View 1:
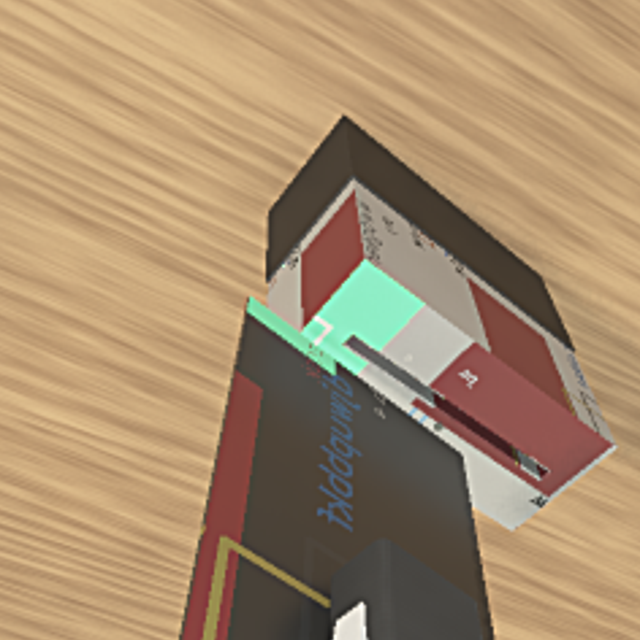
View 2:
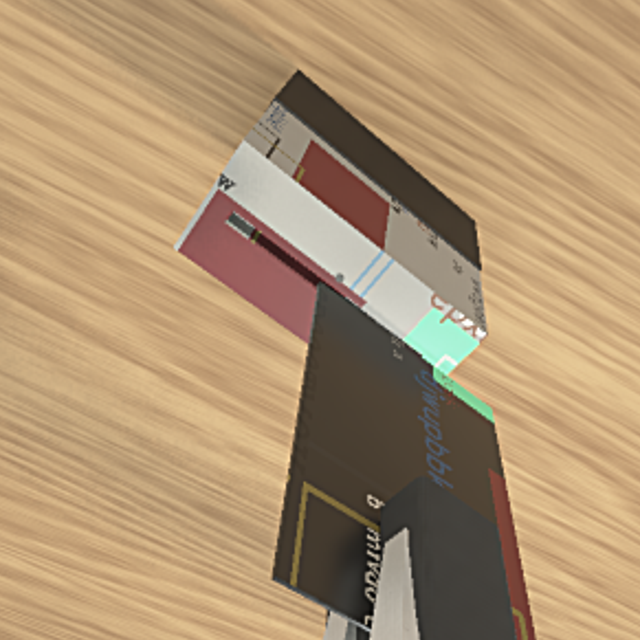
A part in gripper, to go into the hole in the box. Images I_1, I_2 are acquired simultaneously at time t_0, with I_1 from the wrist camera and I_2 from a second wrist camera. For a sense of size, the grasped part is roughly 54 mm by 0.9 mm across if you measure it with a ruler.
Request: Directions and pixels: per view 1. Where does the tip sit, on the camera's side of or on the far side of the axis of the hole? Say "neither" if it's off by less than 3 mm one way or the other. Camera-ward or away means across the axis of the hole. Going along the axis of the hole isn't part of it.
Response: camera's side
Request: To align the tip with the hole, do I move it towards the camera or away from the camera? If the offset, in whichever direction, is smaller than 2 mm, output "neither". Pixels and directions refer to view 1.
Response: away
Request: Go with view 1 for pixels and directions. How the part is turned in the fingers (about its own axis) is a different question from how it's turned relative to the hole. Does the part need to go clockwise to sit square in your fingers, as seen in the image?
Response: Yes
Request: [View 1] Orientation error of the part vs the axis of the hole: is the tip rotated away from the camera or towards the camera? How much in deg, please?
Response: away, 3 degrees
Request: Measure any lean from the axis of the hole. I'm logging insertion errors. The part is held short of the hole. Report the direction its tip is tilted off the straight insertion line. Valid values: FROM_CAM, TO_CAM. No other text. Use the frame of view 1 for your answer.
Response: FROM_CAM
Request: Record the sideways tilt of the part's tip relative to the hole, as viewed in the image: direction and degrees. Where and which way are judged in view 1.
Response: Right, 2°
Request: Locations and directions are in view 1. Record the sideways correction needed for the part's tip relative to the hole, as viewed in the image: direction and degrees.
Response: Left, 2°
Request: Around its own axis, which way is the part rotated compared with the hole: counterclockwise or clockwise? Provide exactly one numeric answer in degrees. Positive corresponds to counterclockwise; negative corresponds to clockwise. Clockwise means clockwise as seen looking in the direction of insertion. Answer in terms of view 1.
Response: -1
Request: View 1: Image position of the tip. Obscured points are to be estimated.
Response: (360, 380)
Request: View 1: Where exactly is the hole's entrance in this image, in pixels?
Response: (453, 412)
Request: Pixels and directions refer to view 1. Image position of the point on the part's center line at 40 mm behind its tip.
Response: (363, 510)
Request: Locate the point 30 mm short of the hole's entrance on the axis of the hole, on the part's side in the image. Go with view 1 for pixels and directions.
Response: (476, 508)
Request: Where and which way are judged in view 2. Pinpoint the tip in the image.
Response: (409, 349)
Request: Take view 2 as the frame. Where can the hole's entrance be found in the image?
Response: (328, 291)
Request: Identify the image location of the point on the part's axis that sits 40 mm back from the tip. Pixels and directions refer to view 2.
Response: (415, 457)
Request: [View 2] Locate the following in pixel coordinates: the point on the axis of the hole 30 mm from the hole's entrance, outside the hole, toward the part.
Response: (311, 354)
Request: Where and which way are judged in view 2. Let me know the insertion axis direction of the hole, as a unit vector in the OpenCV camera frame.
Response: [0.09, -0.60, 0.80]
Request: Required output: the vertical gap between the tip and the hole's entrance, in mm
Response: 5.5 mm
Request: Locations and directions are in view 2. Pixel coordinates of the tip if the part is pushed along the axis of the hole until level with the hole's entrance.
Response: (410, 338)
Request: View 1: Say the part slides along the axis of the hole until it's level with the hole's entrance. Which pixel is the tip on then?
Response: (359, 365)
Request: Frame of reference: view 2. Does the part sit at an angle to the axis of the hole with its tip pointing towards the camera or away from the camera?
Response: towards
